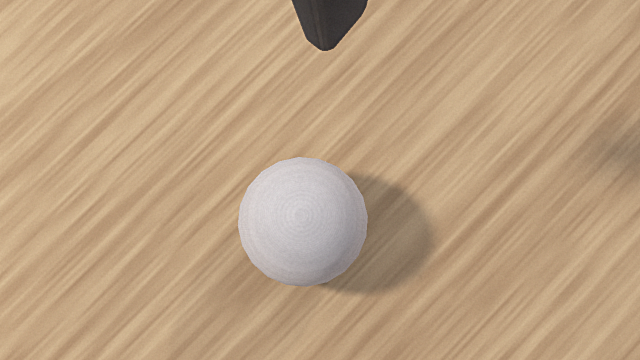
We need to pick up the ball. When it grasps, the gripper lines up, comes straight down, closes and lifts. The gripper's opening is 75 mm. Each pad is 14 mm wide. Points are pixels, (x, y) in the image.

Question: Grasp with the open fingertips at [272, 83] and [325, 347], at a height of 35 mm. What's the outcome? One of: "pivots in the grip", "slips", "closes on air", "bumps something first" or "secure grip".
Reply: slips
